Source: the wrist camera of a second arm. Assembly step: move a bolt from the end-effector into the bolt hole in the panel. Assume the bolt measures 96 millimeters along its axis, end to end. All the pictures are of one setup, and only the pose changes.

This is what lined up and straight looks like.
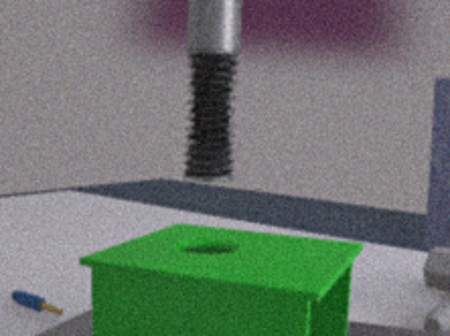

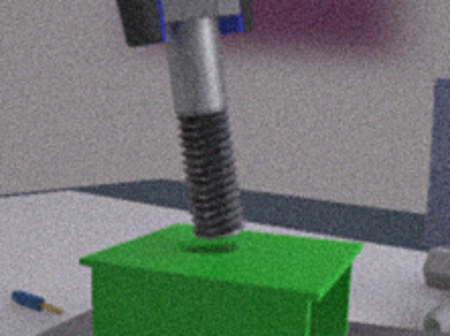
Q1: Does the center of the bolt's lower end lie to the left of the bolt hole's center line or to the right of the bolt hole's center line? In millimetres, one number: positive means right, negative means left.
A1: 4
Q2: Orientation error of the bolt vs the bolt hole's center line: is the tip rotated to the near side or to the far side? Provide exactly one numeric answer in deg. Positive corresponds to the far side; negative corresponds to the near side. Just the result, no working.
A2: 7
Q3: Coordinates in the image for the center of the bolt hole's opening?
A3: (206, 246)
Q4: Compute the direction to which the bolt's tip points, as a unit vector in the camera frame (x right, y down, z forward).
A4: [0.12, 0.96, 0.27]
